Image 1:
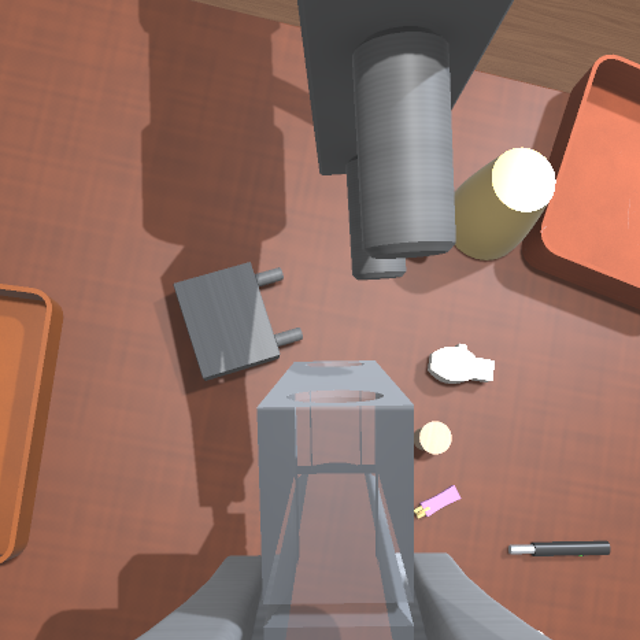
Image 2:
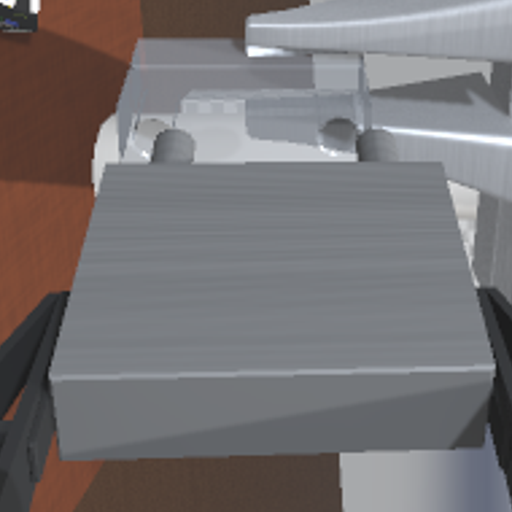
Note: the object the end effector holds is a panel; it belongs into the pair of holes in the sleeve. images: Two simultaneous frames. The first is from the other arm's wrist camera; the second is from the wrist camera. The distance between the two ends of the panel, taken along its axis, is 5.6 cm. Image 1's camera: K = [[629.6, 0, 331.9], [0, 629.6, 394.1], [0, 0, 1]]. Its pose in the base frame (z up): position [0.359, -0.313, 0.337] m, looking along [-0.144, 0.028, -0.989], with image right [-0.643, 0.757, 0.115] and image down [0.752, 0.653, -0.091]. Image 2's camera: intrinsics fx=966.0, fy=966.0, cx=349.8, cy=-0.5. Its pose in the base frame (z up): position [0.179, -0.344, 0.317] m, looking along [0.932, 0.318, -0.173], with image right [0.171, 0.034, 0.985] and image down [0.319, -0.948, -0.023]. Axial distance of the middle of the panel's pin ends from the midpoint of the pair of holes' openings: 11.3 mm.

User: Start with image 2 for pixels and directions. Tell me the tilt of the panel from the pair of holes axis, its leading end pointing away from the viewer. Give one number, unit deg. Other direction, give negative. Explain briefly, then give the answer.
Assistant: Leading end at [275, 143]
50 mm back along its center line: [275, 375]
If it were straight, that would be at [274, 361]
The difference has a component of 14.9 px away from the viewer
At about 6.31 px/mm, that's 14.9 / 6.31 = 2.4 mm
Its back end leans asin(2.4 / 50) = 3° that way, so its leading end points toward the viewer
Answer: -3
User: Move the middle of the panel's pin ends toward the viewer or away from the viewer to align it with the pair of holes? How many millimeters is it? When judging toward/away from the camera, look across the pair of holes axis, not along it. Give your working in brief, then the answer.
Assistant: Image 2: leading end at [275, 143], pair of holes at [245, 137]
Image 1: leading end at [390, 269], pair of holes at [334, 376]
Let g be the gap along the axis, d the offset away from image 2's camera, and s the offset to the right in image 2
s ≈ 5.3 mm
In image 2 it looks 0.7 mm out along the axis: 0.52 g + 0.85 d - 0.02 s = 0.7
In image 1 it looks 10.7 mm out along the axis: 1.0 g - 0.1 s = 10.7
Solving: g = 11.2 mm, d = -5.9 mm
Answer: 5.9 mm away
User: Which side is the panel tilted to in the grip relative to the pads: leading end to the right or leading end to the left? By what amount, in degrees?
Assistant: 0°
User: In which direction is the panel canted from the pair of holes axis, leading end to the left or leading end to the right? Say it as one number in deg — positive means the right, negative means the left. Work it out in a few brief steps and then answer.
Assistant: Leading end at [275, 143]
50 mm back along its center line: [275, 375]
If it were straight, that would be at [274, 361]
The difference has a component of 2.3 px to the right
At about 8.21 px/mm, that's 2.3 / 8.21 = 0.3 mm
Its back end leans asin(0.3 / 50) = 0° that way
Answer: 0
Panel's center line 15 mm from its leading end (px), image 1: [382, 113]
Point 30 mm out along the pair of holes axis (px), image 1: [330, 94]
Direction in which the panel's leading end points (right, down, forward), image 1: [0.06, 0.99, 0.13]
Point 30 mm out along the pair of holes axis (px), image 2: [239, 240]
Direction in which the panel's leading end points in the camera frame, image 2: [-0.07, -0.44, 0.90]
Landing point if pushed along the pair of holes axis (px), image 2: [276, 110]
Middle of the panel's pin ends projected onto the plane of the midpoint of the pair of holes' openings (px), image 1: [390, 380]
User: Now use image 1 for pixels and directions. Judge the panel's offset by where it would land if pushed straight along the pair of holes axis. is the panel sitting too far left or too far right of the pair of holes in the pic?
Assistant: too far right
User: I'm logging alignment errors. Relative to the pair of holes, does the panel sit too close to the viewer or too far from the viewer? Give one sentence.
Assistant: It sits too close to the viewer.
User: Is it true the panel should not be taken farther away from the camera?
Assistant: No
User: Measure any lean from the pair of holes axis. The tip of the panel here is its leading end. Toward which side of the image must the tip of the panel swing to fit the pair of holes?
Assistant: Left
